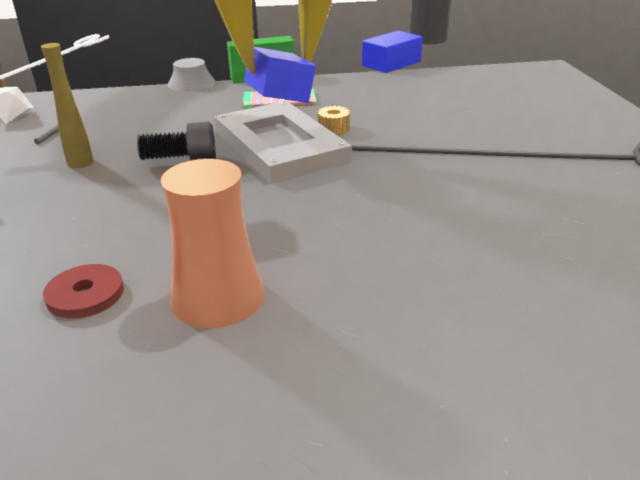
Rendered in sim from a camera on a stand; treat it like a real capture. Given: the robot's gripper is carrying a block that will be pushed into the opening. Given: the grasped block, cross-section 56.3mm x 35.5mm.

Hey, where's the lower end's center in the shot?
(275, 92)
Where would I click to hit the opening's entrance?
(277, 130)
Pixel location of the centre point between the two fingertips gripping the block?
(279, 69)
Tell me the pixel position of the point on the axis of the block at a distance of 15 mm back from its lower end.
(278, 72)
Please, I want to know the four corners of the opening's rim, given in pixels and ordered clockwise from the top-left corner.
(242, 123), (282, 114), (315, 138), (272, 148)
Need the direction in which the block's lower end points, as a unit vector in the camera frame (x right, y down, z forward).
[-0.20, 0.91, 0.36]
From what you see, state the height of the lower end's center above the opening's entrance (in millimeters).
31.1
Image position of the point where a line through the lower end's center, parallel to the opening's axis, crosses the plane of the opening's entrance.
(277, 130)
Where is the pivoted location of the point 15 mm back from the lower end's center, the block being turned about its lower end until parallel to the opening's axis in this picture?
(274, 72)
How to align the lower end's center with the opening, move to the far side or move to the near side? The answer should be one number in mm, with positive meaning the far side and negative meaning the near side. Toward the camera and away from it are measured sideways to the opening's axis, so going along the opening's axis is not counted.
0.2
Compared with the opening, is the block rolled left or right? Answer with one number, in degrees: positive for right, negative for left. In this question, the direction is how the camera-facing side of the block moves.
-10
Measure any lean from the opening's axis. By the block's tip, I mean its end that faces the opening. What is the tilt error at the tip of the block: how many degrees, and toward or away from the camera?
10° toward the camera
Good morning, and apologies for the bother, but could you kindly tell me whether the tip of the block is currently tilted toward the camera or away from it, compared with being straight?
Toward
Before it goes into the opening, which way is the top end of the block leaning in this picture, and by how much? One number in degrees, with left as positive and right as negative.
-13°
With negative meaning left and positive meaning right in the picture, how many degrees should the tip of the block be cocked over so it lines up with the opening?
13°
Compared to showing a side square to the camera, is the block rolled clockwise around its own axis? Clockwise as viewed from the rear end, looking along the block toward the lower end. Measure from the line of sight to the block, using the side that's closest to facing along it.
No
